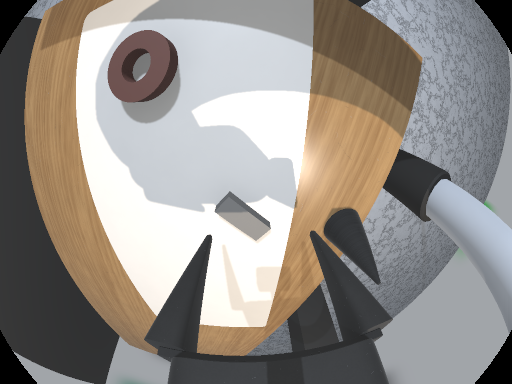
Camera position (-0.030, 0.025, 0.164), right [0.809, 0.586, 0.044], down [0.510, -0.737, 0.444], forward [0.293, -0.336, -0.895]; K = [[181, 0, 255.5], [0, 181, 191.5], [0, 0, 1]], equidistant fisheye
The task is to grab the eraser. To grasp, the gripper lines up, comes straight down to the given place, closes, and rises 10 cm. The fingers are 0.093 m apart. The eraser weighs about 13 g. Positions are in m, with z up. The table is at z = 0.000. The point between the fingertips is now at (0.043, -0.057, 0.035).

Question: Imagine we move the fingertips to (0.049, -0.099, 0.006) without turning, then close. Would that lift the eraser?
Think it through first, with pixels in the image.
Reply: Open fingertips: (204, 244) and (282, 242)
Their height above the table: 0.006 m
Way in: clear.
Between the pads: nothing. They close 0.007 m to the side of it.
Answer: No.
